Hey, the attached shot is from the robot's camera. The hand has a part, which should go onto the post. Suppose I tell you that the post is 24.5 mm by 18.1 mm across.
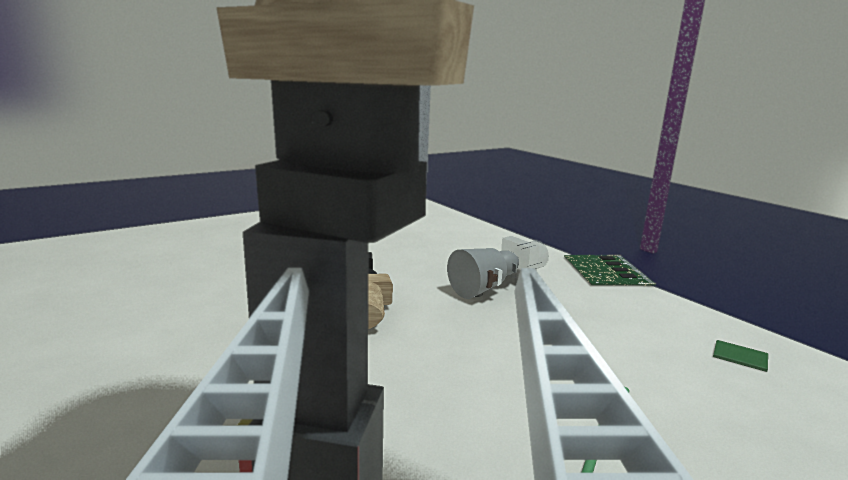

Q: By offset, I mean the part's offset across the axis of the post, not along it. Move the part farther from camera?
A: No

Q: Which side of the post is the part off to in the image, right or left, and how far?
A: Right, 8.7 mm

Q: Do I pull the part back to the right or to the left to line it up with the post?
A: left
